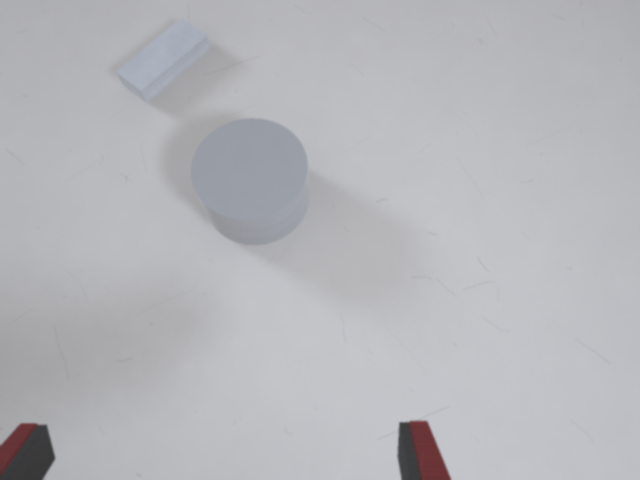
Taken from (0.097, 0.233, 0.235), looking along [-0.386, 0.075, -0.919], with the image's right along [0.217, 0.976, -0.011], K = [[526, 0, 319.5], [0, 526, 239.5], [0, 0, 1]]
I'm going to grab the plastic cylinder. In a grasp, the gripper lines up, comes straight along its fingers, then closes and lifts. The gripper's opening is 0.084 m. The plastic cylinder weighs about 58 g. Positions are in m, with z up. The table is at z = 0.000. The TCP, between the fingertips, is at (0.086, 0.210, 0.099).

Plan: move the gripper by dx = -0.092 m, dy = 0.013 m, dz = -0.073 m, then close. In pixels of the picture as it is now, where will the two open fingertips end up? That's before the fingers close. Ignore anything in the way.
(158, 222) and (348, 220)

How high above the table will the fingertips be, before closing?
0.026 m

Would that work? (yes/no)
no
